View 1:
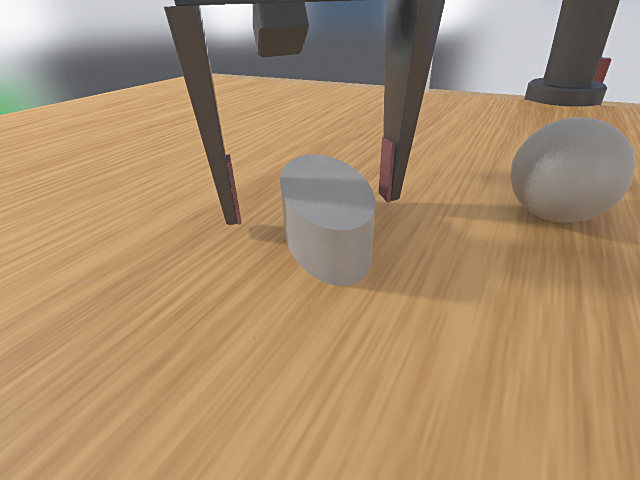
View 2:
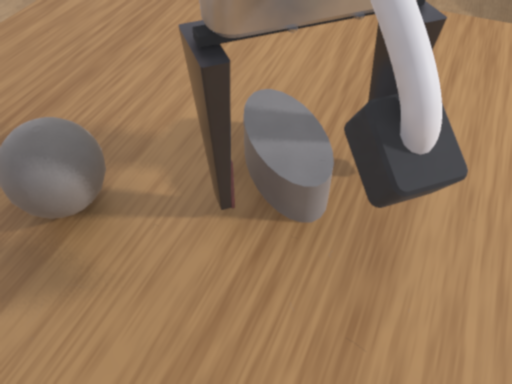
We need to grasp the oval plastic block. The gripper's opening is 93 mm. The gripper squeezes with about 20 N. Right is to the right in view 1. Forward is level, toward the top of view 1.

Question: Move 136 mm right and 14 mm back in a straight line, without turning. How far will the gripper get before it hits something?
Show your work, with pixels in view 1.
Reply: Path of the gripper's tip: [314, 207] to [541, 213]
Height above the table: 7 mm to 7 mm
After 27 mm, a finger hits the oval plastic block at [281, 186].
Answer: About 27 mm
